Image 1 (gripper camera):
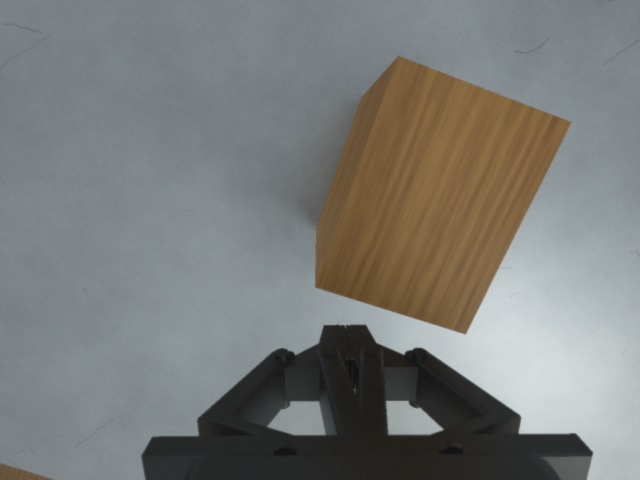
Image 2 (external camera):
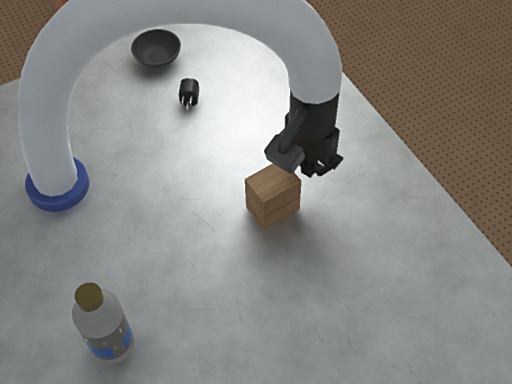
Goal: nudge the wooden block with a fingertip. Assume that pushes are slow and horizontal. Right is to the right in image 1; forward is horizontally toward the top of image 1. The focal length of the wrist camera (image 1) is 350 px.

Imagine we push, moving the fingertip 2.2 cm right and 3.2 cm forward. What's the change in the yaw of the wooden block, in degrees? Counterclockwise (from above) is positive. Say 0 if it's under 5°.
19

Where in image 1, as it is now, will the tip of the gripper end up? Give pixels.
(407, 259)

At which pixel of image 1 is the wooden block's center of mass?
(403, 192)

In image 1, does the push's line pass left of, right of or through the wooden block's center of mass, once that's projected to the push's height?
Right of it

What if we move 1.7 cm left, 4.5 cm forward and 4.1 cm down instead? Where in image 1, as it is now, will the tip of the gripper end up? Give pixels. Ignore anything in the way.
(303, 204)

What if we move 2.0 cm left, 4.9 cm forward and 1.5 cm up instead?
(284, 223)

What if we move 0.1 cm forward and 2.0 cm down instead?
(341, 313)
